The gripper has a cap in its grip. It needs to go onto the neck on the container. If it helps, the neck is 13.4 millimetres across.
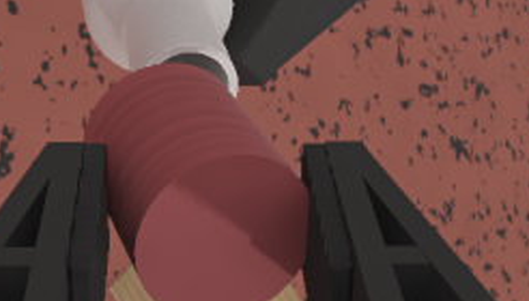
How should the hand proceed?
Tilt the cap's rear end 9° left, pivoting on its leading end. Move the cap 4.9 mm right and 2.1 mm away from the camera. Then guide it straight on.
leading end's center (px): (162,136)
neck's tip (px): (188,90)
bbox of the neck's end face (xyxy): [137, 44, 238, 134]
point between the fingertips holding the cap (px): (204,194)
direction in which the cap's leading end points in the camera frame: [-0.30, -0.37, 0.88]
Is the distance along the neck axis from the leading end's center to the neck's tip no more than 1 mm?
no
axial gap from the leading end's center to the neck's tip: 13.1 mm
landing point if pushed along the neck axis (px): (148,87)
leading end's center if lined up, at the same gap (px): (205,138)
